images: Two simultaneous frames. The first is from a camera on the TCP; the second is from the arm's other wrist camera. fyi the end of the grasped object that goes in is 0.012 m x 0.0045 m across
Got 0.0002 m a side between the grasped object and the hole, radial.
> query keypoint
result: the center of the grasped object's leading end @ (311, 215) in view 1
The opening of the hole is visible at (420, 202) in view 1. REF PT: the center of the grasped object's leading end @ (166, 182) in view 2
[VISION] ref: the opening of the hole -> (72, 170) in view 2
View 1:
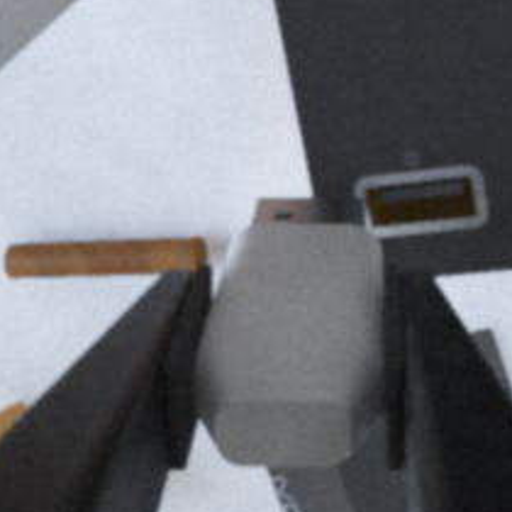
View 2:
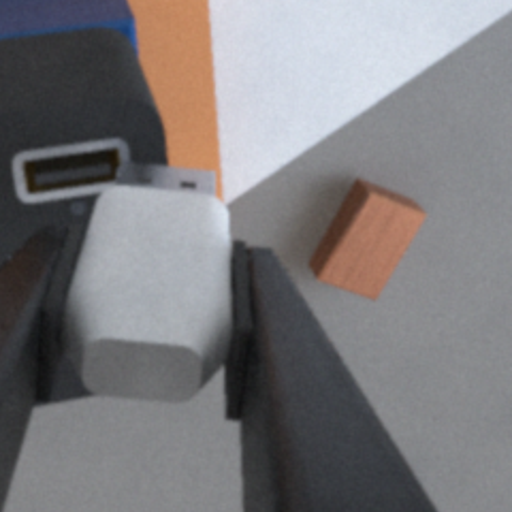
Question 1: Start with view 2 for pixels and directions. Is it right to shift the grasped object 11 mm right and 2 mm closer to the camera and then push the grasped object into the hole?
Not yet. That move goes the wrong way. Swing the grasped object's rear end 10° right and 6° farther from the camera, pivoting on its leading end. Turn it 11° counterclockwise, as seen from its rear end. Move the grasped object 11 mm left and 2 mm closer to the camera. Then push it straight in.
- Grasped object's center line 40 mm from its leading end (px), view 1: (284, 424)
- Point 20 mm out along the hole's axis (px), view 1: (387, 269)
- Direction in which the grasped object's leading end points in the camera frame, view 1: [0.00, -0.28, 0.96]
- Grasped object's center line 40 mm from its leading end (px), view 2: (142, 362)
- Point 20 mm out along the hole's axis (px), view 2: (83, 249)
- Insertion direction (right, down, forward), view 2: [-0.20, -0.34, 0.92]
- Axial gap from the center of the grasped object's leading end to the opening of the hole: 5 mm
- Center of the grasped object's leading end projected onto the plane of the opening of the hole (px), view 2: (161, 166)
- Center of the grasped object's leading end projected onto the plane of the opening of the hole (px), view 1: (321, 202)
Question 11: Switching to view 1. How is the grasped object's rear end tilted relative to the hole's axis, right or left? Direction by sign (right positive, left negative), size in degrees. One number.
12
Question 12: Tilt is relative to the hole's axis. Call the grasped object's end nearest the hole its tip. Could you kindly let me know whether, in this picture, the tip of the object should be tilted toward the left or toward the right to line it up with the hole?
The tip should be tilted toward the right.
